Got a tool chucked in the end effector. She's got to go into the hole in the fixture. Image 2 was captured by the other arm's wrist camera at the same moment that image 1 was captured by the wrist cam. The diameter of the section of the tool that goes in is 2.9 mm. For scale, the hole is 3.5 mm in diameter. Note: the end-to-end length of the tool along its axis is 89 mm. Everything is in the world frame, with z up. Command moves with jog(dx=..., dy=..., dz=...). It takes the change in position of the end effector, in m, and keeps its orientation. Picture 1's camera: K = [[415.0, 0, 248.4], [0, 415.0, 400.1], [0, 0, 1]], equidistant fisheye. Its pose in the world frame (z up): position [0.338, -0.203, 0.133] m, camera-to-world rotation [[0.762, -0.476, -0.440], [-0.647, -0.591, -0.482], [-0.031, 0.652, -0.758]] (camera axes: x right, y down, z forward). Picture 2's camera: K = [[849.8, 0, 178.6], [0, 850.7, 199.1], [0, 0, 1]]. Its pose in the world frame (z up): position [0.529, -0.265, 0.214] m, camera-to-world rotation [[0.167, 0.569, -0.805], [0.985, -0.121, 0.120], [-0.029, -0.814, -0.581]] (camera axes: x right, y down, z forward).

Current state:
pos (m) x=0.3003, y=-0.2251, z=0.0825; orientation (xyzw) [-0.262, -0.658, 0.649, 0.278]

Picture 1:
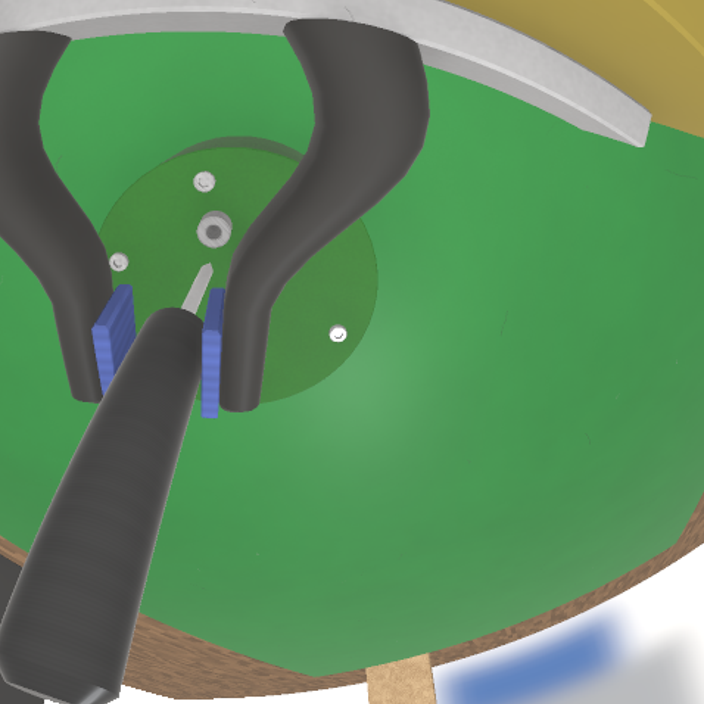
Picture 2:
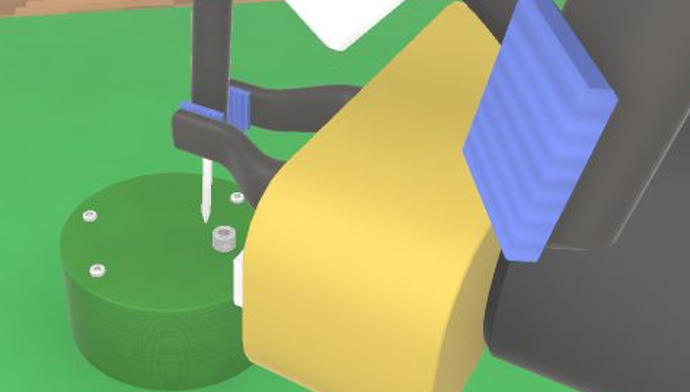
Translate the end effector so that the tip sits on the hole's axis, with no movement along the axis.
jog(dx=0.0058, dy=0.0051, dz=0.0000)

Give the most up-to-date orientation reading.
[-0.262, -0.658, 0.649, 0.278]

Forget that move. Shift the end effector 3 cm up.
jog(dx=0.0000, dy=0.0000, dz=0.0300)
